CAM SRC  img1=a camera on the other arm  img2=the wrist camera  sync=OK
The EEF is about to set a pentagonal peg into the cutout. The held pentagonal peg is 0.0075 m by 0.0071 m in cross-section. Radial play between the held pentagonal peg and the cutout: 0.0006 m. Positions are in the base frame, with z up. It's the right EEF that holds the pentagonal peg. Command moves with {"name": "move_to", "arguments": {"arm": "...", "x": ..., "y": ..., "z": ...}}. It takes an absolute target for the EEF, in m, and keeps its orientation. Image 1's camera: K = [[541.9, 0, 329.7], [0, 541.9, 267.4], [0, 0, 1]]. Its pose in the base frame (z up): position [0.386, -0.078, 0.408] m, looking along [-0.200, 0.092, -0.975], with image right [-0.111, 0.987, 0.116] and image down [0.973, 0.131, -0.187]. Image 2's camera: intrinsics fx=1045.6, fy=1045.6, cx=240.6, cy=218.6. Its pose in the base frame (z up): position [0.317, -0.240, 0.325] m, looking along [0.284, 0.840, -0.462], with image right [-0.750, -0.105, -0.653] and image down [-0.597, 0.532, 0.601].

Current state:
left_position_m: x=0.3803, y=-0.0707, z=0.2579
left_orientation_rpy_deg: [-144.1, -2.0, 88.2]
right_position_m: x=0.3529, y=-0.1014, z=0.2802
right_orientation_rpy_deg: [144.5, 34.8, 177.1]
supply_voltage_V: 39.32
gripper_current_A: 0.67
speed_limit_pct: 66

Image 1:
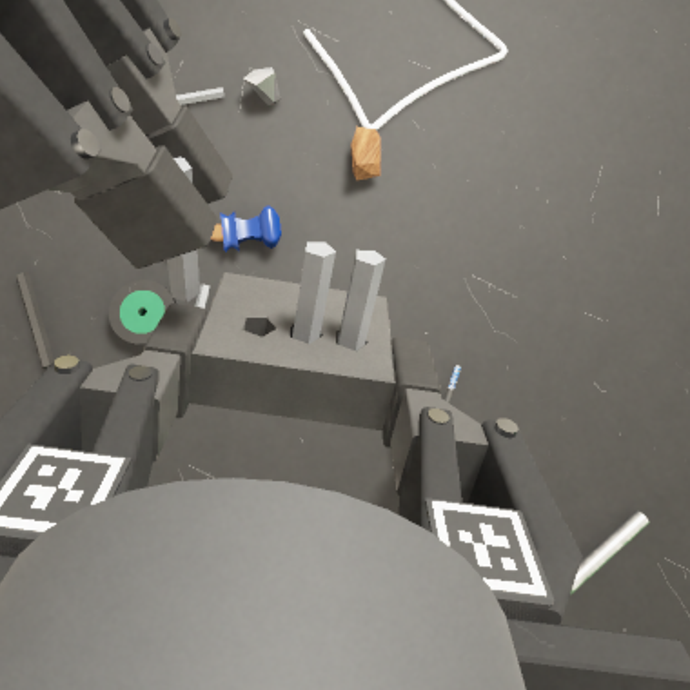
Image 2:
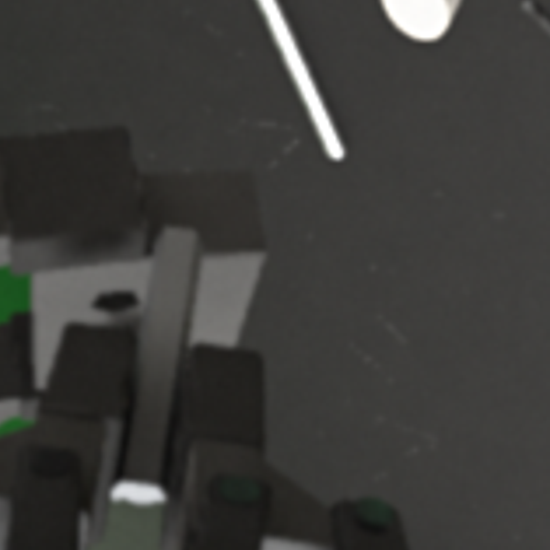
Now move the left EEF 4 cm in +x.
{"name": "move_to", "arguments": {"arm": "left", "x": 0.4203, "y": -0.0707, "z": 0.2579}}
